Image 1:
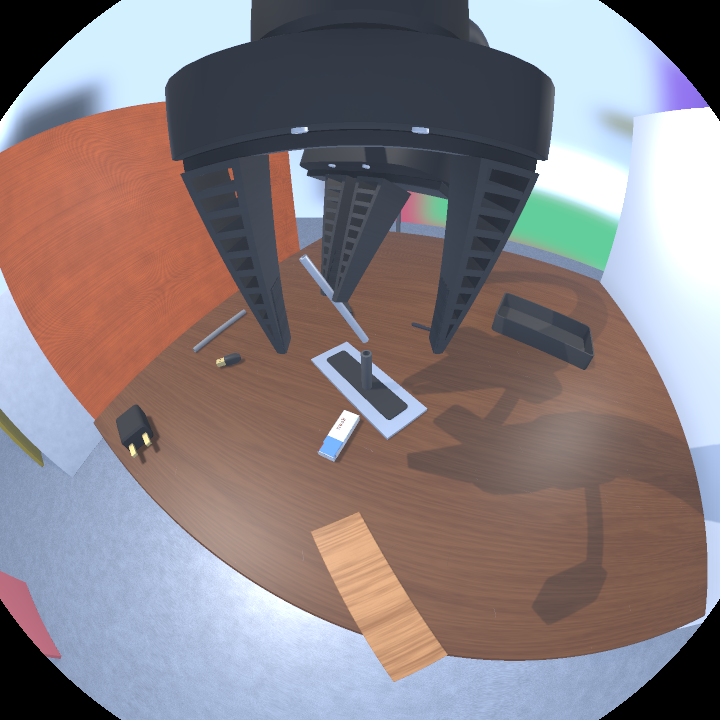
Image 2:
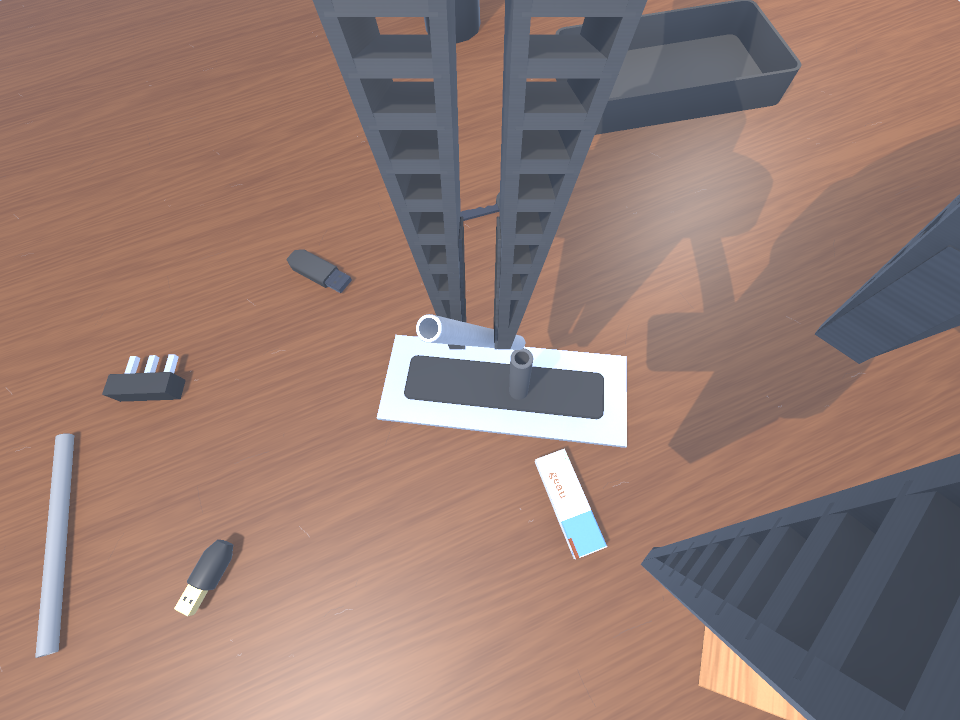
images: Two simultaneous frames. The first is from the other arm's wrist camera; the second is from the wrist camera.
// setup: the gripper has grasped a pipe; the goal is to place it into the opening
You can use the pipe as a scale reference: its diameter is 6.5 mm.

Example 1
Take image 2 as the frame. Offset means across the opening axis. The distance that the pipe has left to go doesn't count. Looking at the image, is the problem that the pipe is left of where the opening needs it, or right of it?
It's left of it.

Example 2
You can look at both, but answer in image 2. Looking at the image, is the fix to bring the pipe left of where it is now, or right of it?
The fix is to bring it right.

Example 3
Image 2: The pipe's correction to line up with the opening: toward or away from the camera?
Toward

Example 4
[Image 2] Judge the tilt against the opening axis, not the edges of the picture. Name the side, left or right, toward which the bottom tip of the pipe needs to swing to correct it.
left

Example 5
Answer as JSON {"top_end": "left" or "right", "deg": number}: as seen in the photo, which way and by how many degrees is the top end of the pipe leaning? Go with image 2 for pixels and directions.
{"top_end": "left", "deg": 12}

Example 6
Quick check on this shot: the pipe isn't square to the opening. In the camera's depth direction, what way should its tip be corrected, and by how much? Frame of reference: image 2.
Toward the camera, 25°

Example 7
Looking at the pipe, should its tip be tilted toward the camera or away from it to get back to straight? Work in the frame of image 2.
toward
